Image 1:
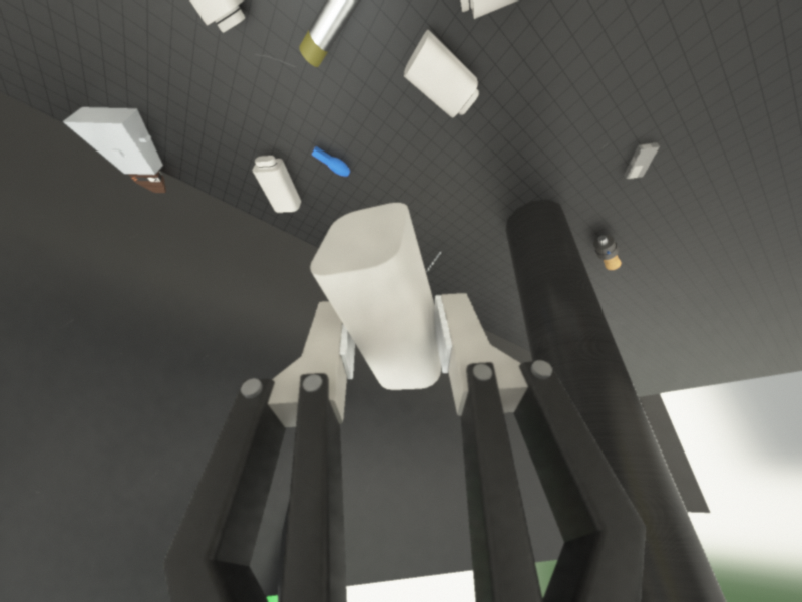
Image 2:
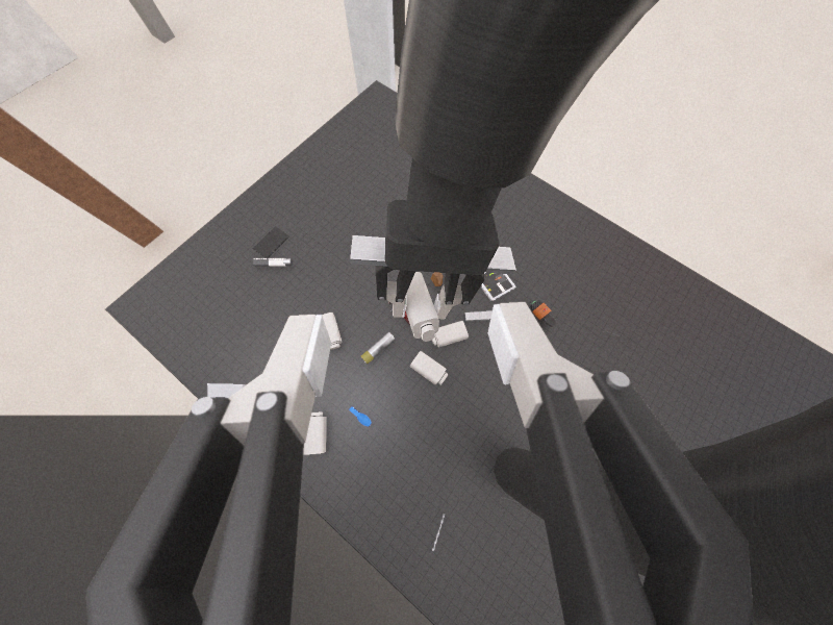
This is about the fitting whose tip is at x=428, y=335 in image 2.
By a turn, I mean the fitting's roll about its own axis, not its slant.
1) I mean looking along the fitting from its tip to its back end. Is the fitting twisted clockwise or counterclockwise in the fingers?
counterclockwise
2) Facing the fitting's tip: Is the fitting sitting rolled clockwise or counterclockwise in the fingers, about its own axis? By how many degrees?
counterclockwise, 10 deg
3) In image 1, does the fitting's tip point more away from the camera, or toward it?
away
